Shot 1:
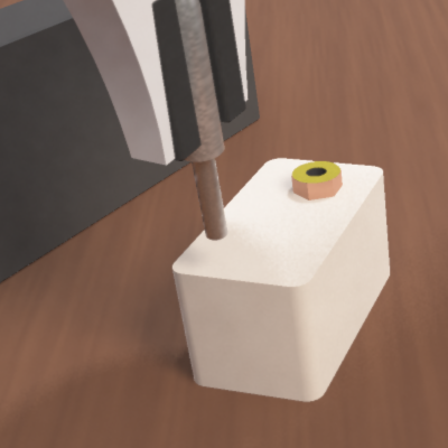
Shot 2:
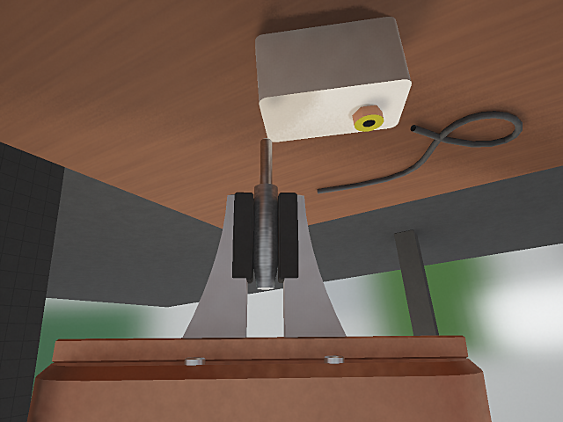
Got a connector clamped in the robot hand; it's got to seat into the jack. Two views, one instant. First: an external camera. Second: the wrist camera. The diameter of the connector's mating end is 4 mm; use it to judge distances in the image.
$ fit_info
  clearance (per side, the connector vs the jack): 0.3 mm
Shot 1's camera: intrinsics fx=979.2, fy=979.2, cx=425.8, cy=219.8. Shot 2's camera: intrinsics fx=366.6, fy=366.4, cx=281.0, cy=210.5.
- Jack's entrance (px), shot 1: (316, 172)
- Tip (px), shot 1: (217, 236)
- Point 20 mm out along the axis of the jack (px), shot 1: (307, 84)
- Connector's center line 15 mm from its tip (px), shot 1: (204, 165)
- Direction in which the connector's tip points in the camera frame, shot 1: [0.03, 0.83, 0.56]
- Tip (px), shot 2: (266, 140)
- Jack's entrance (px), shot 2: (369, 123)
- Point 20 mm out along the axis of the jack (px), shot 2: (378, 173)
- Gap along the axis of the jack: 0.46 cm
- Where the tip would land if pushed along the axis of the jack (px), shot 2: (265, 128)
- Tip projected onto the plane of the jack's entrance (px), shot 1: (220, 258)
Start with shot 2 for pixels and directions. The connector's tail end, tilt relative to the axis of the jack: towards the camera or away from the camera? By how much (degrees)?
Away, 1 degree
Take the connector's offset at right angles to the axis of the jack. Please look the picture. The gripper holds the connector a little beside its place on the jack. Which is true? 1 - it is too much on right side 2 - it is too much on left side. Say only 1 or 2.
2
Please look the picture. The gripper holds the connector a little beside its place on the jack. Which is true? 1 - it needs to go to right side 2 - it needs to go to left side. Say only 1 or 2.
1
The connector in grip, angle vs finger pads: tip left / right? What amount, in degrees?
0 degrees
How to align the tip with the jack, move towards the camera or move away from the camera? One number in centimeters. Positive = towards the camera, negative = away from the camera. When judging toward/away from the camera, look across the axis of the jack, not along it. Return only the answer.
-0.71
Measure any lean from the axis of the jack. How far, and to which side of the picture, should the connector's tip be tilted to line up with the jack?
4° to the left
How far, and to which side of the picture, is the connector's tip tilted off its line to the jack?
4° to the right
